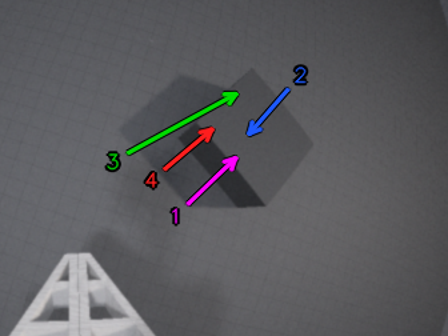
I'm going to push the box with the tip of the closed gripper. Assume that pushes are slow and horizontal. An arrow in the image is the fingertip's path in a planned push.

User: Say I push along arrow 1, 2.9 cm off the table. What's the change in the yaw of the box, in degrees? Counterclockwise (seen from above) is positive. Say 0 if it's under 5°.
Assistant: 0
